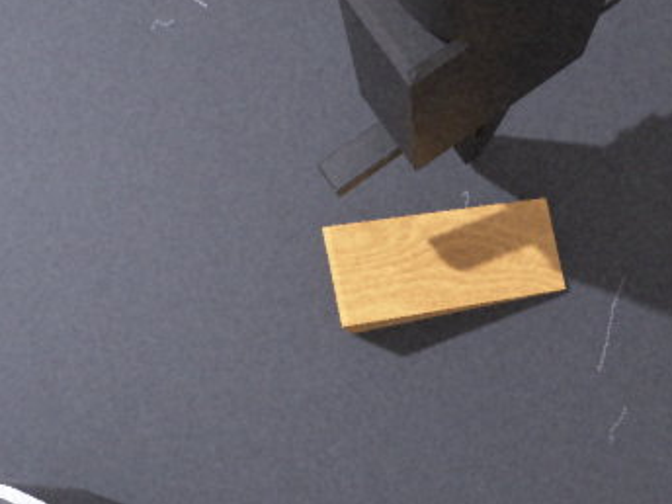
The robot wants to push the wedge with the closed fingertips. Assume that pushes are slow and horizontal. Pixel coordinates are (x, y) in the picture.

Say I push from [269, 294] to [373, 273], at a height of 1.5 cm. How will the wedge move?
It slides along with almost no turn.
